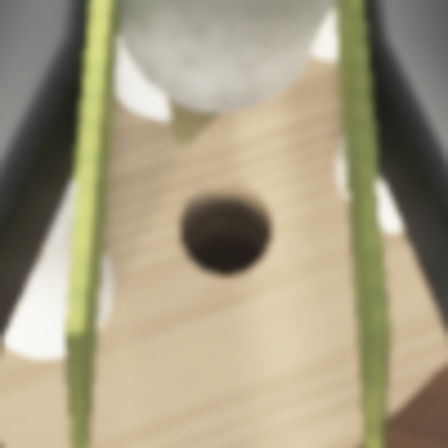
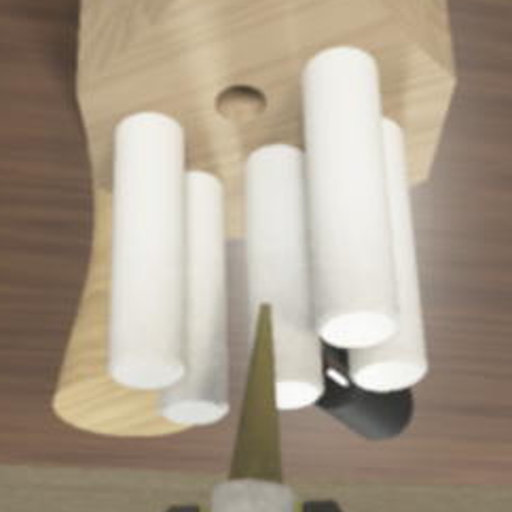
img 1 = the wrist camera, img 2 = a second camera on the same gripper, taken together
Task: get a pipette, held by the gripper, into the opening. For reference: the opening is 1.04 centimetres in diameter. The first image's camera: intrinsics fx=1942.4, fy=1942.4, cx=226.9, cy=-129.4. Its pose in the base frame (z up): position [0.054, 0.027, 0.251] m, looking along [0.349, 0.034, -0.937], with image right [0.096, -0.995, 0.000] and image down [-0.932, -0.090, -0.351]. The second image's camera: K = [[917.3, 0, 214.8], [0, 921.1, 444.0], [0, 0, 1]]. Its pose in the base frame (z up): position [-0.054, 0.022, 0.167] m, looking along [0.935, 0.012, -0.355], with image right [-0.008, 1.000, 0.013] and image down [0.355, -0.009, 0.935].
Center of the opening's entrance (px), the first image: x=226, y=229
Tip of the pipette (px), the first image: x=184, y=135
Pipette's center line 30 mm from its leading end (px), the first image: x=212, y=37
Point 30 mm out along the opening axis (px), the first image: x=225, y=172
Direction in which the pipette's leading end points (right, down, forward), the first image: [-0.09, 0.36, 0.93]
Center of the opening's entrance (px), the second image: x=240, y=103
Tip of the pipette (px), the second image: x=265, y=305
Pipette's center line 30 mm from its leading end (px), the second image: x=256, y=463
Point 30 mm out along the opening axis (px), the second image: x=244, y=234
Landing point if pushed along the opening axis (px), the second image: x=258, y=102
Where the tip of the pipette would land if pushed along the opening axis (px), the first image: x=193, y=228
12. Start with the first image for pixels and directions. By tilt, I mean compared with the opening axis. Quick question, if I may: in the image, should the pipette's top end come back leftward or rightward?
It should come back 5.0° leftward.
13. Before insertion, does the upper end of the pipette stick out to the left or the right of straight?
right
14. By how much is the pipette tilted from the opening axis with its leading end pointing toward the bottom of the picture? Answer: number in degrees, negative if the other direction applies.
0.9
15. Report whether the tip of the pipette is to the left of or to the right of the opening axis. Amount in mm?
Left, 3.6 mm
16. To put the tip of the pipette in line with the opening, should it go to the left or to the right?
Right
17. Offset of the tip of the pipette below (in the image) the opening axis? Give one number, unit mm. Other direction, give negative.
-0.1
